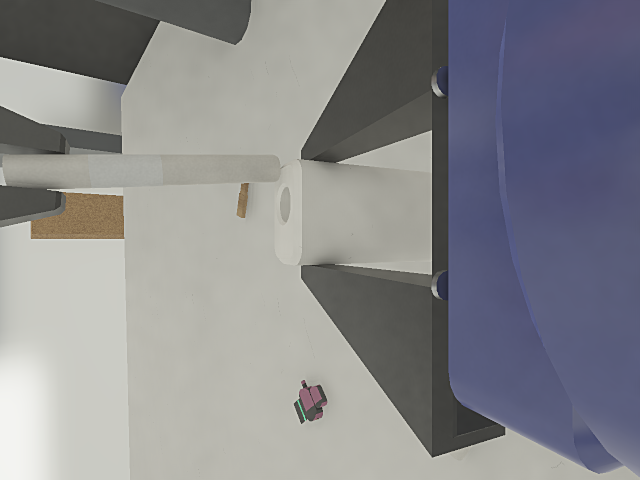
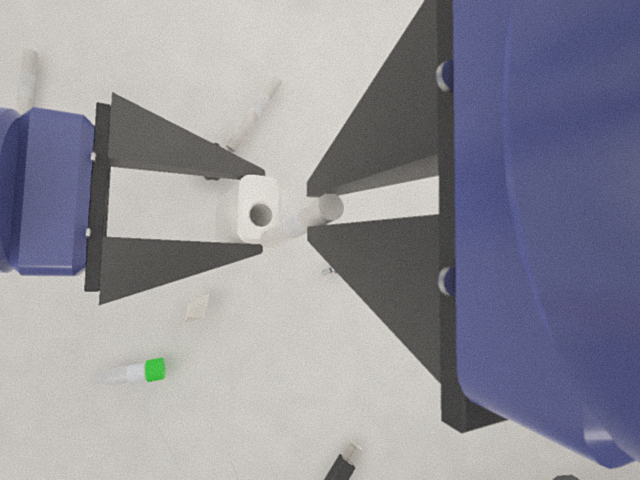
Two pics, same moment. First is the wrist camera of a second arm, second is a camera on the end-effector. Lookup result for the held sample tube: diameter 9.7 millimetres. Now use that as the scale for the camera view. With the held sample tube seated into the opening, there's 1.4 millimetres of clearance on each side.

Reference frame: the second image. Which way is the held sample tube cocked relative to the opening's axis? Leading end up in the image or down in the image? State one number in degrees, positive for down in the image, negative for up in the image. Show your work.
Leading end at [268, 240]
50 mm back along its center line: [303, 221]
If it were straight, that would be at [303, 233]
The difference has a component of 11.6 px up in the image
At about 2.46 px/mm, that's 11.6 / 2.46 = 4.7 mm
Its rear end leans asin(4.7 / 50) = 5° that way, so its leading end points down in the image
Answer: 5
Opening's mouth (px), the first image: [283, 204]
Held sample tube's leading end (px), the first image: [276, 168]
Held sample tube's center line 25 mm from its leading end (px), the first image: [204, 169]
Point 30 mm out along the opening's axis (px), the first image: [193, 200]
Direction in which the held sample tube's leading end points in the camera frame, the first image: [0.89, -0.10, 0.44]
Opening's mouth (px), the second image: [261, 214]
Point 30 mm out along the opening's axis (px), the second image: [279, 207]
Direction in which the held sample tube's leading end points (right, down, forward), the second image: [-0.40, 0.15, 0.90]
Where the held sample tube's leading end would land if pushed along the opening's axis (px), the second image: [268, 240]
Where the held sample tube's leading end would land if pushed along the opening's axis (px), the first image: [279, 168]
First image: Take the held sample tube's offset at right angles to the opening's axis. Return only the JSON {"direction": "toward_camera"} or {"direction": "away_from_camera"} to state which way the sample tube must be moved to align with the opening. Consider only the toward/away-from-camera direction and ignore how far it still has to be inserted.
{"direction": "toward_camera"}
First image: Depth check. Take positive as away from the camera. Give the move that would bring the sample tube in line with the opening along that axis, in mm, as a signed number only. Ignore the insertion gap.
-5.9
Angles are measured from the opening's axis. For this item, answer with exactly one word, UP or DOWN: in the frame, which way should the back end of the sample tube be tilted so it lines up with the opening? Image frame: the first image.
UP
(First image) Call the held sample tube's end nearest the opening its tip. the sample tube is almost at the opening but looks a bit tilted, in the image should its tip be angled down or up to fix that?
its tip should be angled down.
